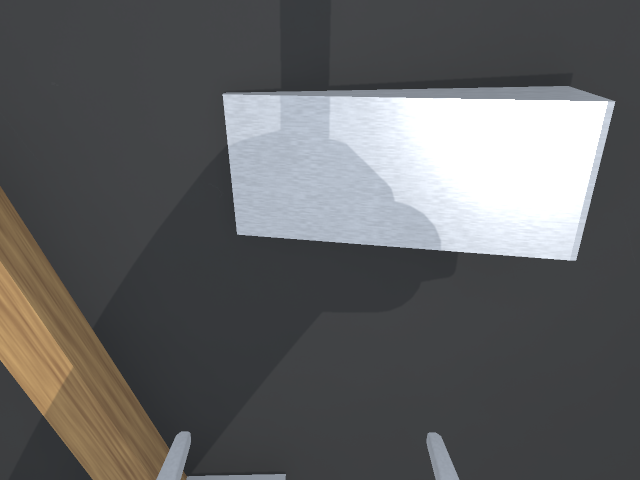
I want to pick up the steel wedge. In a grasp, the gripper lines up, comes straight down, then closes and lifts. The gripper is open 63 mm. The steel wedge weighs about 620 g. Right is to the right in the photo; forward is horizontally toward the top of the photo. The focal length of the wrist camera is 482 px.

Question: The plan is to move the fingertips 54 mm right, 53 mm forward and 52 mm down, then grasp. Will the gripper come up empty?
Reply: Yes

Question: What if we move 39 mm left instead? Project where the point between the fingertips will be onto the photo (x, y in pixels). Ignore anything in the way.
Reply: [163, 438]

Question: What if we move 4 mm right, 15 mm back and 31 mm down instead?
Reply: [322, 394]

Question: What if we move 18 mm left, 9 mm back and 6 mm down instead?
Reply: [245, 444]
